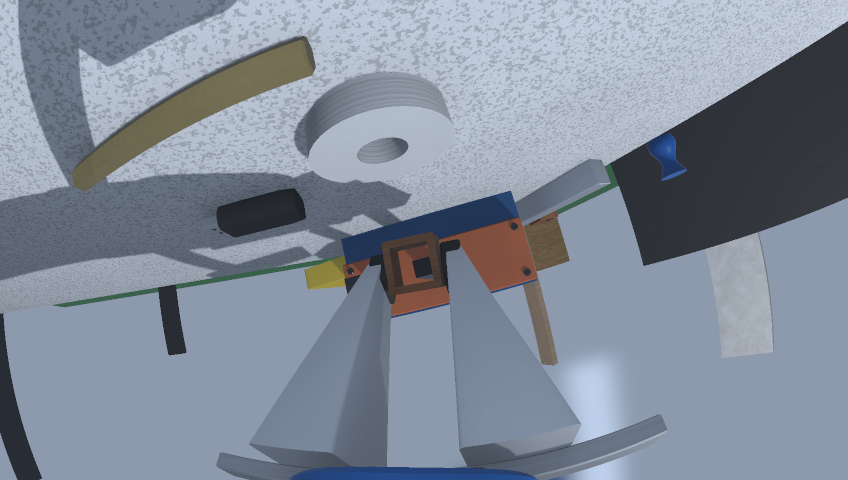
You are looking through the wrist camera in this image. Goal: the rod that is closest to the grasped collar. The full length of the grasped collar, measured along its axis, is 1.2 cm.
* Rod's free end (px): (422, 267)
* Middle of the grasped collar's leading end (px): (418, 265)
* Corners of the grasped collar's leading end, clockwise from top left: (390, 245), (438, 235), (447, 285), (398, 294)
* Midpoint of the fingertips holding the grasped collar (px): (417, 261)
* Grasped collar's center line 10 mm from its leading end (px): (412, 264)
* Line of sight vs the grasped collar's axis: 14°
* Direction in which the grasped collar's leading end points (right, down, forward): [0.22, 0.12, 0.97]
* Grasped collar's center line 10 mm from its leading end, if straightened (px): (413, 264)
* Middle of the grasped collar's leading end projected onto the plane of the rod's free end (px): (419, 265)
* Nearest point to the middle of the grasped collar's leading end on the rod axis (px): (421, 266)

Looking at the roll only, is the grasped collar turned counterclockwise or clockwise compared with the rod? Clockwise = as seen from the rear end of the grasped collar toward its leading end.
Clockwise
